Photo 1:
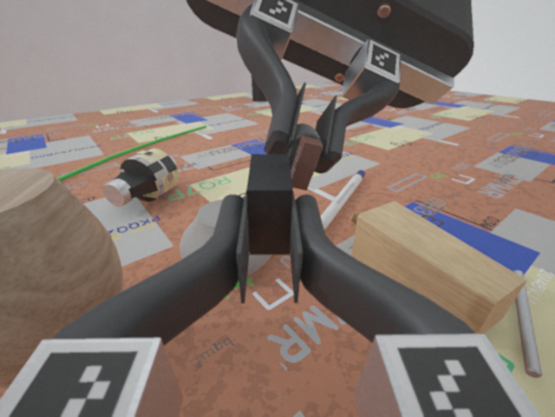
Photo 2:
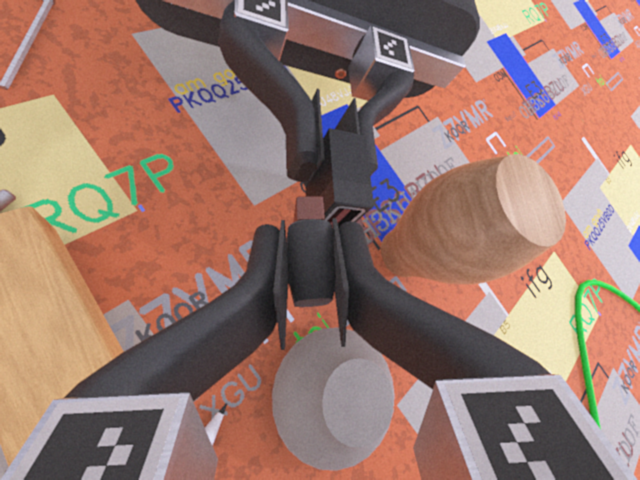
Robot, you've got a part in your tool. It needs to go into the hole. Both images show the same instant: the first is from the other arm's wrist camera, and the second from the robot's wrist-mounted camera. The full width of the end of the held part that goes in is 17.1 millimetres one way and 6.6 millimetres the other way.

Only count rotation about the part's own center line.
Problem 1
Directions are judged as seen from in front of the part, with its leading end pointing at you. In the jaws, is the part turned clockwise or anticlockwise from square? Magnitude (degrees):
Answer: 6 deg anticlockwise

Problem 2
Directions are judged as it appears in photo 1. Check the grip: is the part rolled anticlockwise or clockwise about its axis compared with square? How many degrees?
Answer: 6 deg anticlockwise

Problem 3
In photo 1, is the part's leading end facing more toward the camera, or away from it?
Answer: Toward

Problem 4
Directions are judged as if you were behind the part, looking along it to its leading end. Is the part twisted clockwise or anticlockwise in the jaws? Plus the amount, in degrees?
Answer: 6 deg clockwise
